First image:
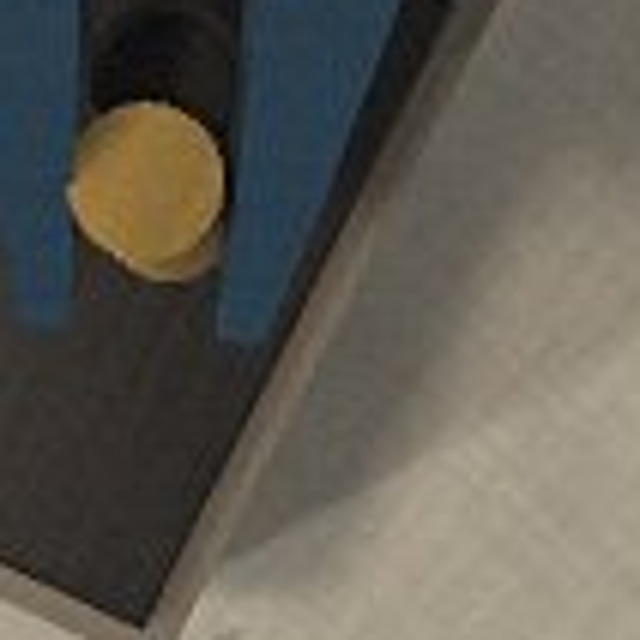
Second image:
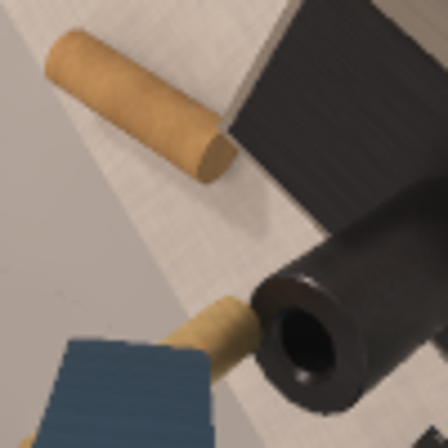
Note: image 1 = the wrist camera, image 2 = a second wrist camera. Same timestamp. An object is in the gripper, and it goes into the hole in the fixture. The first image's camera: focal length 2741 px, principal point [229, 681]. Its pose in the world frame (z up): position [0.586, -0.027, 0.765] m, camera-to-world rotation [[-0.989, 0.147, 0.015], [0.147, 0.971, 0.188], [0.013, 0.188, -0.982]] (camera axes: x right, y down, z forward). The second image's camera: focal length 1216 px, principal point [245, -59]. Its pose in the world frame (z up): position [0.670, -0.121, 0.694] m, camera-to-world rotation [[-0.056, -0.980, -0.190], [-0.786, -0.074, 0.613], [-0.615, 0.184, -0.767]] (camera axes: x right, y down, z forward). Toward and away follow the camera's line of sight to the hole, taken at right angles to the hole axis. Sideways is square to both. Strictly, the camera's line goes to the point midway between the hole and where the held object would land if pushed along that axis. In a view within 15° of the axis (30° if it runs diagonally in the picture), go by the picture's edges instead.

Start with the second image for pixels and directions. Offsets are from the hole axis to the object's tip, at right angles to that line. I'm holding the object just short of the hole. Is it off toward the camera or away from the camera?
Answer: It's off away from the camera.
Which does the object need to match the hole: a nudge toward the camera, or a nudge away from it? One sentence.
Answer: It needs a nudge toward the camera.
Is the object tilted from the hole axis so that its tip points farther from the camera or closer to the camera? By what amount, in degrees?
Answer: farther, 4 deg
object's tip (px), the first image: [170, 219]
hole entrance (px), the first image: [168, 78]
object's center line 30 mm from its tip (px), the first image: [151, 190]
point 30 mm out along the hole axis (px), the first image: [163, 62]
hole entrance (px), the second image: [302, 345]
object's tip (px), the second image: [235, 325]
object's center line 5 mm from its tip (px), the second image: [214, 342]
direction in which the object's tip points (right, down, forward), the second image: [0.55, -0.17, 0.81]
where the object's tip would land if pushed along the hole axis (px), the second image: [246, 318]
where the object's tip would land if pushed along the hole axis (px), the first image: [170, 218]
